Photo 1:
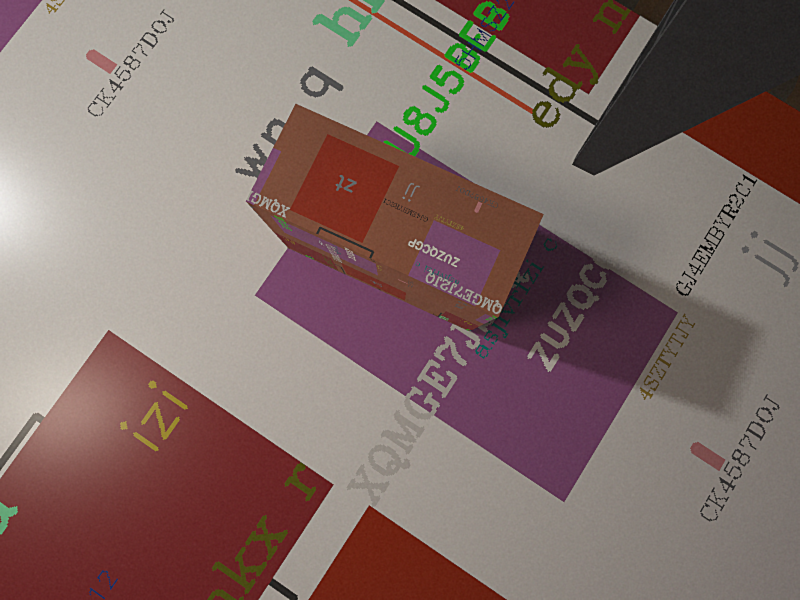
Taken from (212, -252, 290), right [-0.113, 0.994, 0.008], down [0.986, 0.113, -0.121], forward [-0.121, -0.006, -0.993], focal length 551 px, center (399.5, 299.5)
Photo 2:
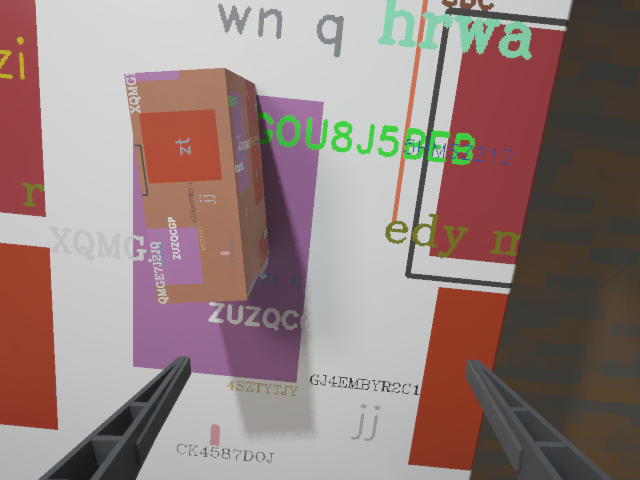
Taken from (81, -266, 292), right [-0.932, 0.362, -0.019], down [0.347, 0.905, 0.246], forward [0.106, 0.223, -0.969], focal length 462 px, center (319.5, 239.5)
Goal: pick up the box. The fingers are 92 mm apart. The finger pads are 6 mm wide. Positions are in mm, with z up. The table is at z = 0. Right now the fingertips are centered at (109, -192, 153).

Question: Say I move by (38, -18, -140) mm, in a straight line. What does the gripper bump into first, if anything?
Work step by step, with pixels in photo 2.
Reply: Path of the gripper's tip: (327, 366) to (260, 247)
Height above the table: 153 mm to 13 mm
After 73 mm, a finger hits the box at (186, 294).
Answer: The box

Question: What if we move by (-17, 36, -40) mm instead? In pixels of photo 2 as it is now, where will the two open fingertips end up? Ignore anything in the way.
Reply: (287, 375) and (500, 378)

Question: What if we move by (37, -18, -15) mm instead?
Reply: (90, 335) and (340, 338)

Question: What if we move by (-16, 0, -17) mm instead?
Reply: (243, 328) and (495, 330)

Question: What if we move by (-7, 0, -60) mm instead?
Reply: (241, 294) and (442, 296)

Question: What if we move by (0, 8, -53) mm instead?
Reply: (232, 320) and (436, 322)

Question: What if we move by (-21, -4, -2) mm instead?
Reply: (242, 331) and (519, 333)
